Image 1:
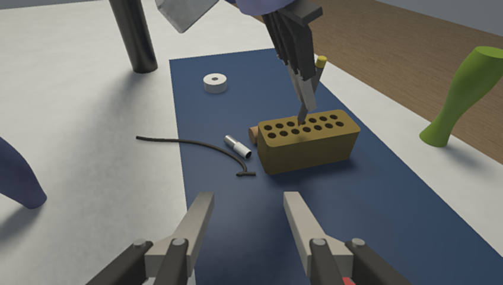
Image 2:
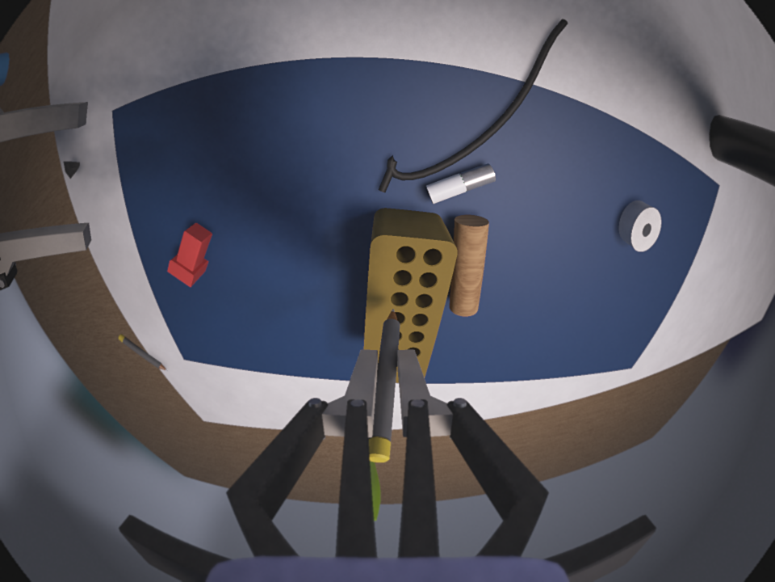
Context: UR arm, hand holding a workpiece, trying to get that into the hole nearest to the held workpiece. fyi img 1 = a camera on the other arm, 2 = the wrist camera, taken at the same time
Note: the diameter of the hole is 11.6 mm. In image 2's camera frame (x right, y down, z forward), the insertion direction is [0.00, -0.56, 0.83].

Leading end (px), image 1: (298, 127)
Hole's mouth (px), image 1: (295, 131)
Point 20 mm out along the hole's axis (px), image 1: (297, 119)
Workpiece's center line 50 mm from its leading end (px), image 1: (309, 95)
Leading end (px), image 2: (393, 309)
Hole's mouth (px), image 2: (399, 299)
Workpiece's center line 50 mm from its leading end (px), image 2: (386, 374)
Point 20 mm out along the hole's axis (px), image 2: (400, 318)
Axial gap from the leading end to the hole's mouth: 10.7 mm
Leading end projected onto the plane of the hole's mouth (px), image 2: (392, 299)
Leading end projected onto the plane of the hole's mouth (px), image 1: (296, 133)
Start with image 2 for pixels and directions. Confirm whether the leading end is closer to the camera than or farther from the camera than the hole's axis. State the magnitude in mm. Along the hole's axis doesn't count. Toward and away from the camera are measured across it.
Closer, 0.4 mm
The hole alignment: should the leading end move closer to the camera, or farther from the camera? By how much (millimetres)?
Farther, 0.4 mm
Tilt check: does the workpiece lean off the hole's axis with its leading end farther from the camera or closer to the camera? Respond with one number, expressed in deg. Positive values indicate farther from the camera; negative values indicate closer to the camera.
-5
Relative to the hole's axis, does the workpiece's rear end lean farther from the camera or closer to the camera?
Farther
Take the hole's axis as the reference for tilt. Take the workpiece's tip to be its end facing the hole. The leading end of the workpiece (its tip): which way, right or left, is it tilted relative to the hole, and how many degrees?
Right, 5°
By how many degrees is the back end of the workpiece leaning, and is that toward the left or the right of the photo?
5°, toward the left.
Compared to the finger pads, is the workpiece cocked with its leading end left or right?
Right
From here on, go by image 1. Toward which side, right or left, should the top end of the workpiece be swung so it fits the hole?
left
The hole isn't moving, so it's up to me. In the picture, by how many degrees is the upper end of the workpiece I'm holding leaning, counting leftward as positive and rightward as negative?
-7°
